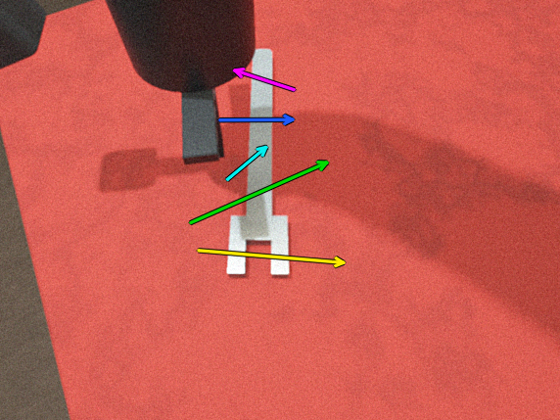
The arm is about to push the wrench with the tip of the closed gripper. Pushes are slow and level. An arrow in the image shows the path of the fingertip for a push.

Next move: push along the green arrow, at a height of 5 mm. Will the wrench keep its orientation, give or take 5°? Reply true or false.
false
